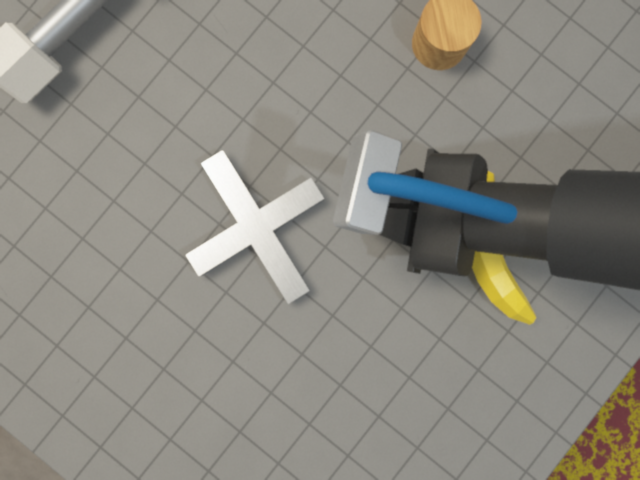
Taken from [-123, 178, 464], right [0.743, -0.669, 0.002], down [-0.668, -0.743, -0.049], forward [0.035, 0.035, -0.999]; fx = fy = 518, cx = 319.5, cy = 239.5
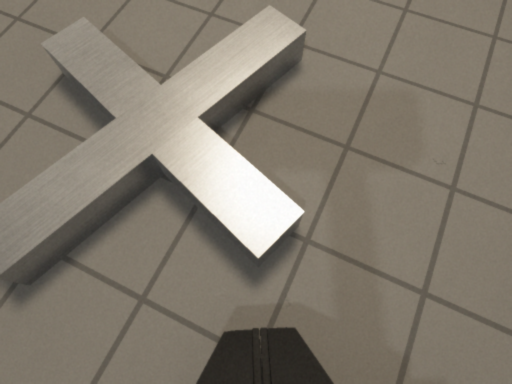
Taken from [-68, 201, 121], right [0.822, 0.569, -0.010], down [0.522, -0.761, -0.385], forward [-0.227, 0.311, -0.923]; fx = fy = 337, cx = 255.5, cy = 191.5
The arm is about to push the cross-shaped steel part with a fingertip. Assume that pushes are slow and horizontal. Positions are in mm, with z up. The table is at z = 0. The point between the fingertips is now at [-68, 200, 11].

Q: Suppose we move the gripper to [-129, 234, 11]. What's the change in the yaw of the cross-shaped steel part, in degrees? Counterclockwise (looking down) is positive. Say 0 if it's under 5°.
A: 11

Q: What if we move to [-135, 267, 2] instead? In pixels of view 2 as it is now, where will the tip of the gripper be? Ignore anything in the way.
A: [219, 100]

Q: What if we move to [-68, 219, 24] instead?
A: [298, 276]
